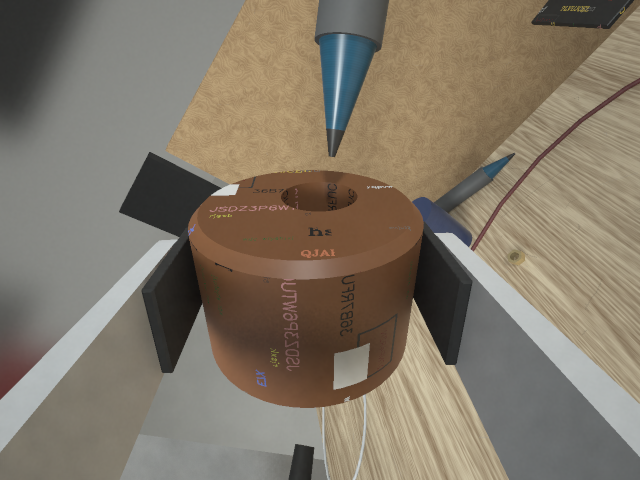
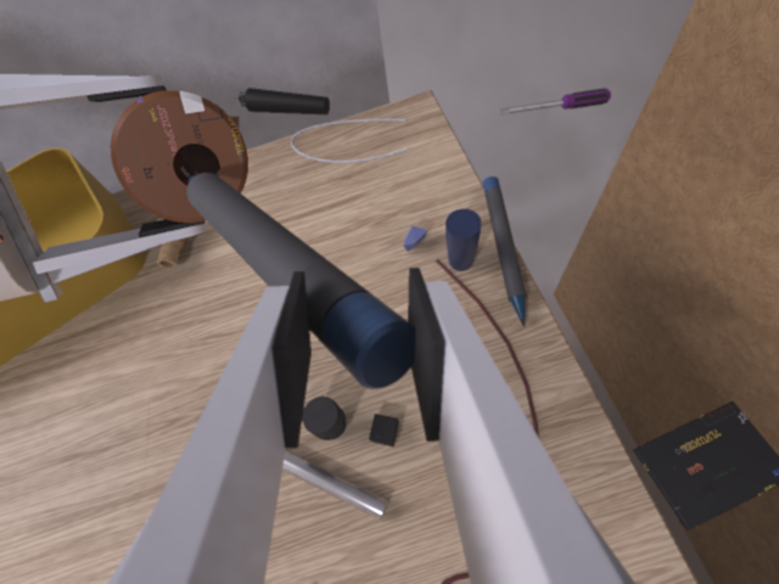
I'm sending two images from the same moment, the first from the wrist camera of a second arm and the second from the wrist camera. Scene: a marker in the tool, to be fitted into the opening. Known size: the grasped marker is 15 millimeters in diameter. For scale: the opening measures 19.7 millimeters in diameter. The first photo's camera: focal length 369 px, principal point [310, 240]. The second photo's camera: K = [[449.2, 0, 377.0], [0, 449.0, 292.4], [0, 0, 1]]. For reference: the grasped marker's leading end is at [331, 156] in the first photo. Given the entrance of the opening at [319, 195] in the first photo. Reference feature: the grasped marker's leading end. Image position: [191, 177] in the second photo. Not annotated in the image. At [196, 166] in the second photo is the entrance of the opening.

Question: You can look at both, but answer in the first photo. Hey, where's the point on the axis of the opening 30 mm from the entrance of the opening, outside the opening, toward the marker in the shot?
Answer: [318, 67]

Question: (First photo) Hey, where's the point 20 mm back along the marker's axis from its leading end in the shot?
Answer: [344, 66]

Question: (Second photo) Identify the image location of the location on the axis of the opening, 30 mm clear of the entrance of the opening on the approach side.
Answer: [191, 175]

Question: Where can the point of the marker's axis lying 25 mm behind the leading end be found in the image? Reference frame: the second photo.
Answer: [207, 192]

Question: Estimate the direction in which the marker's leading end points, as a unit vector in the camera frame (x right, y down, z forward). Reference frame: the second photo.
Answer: [-0.56, -0.42, 0.72]

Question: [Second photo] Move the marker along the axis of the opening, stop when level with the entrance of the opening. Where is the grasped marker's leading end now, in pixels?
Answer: [192, 174]

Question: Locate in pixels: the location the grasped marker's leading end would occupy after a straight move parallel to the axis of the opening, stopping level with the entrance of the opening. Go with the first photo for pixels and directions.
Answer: [331, 199]

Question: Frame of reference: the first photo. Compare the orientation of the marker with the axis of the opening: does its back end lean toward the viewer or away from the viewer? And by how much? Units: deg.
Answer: 17° away

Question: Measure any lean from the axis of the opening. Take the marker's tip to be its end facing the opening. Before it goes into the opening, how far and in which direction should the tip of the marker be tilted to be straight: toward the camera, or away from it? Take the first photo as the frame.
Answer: 17° away from the camera

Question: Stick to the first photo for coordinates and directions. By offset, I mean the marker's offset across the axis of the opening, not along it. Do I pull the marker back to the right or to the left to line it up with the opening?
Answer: left

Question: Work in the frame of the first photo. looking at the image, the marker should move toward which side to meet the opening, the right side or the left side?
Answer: the left side

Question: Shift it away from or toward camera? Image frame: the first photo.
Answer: Away

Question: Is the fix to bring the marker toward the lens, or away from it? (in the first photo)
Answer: Away from the lens, 2.4 mm.

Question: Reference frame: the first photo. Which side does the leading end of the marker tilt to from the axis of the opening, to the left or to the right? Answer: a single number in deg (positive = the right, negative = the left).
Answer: -8

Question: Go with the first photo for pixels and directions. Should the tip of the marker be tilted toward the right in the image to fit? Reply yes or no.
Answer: yes
